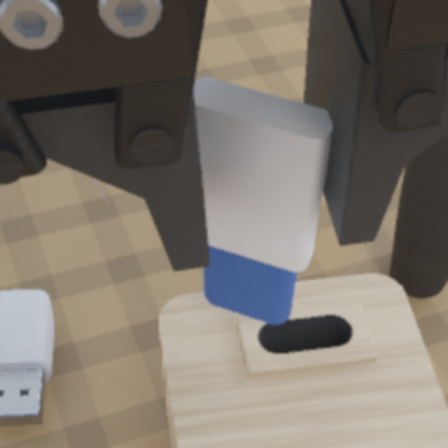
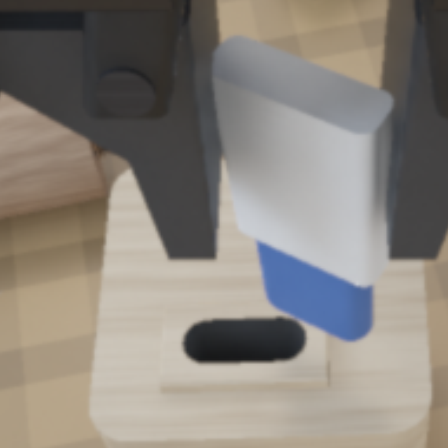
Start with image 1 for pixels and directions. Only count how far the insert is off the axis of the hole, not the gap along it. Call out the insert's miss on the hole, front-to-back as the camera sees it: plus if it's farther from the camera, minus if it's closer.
-2.0 mm
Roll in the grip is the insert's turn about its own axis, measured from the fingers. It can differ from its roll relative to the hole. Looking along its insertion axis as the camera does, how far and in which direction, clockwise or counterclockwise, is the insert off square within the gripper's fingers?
It's 31° clockwise off square in the fingers.
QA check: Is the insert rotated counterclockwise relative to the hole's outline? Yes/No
No
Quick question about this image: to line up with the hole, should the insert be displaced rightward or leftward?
It should be displaced rightward.
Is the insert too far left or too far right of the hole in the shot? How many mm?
Left, 10.8 mm
